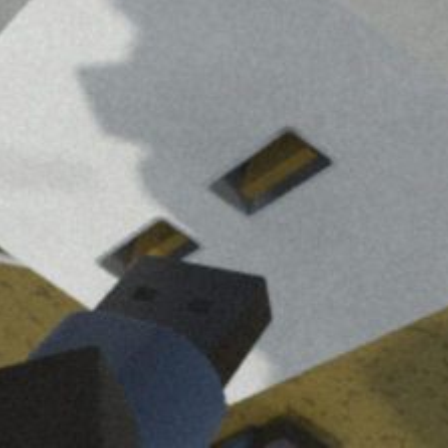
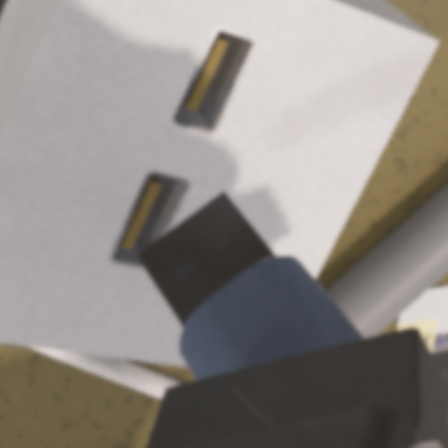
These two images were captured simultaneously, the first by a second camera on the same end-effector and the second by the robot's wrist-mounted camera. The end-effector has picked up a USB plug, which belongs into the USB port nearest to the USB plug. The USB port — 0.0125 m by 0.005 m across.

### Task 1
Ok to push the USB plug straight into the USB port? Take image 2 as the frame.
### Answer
No. Swing the USB plug's rear end 10 deg left and 16 deg closer to the camera, pivoting on its tip. Twist it 39 deg counterclockwise, as seen from its rear end. Shift the USB plug 4 mm left and 4 mm farther from the camera. Then guide it straight in.
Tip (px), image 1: x=206, y=284
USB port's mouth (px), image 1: x=268, y=175
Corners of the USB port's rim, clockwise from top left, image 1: x=206, y=187, x=289, y=129, x=335, y=161, x=248, y=216
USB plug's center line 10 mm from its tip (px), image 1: x=152, y=353
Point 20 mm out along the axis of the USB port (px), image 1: x=213, y=362
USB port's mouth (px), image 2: x=149, y=221
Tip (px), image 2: x=186, y=231
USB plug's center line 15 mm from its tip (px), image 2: x=255, y=325
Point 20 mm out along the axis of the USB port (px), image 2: x=188, y=324
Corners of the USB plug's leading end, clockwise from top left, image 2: x=134, y=254, x=223, y=188, x=235, y=209, x=149, y=273
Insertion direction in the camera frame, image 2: [-0.37, -0.37, 0.85]
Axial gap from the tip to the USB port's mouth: 10 mm
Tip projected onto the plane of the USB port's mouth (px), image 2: x=166, y=185
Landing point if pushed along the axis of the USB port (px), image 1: x=233, y=197
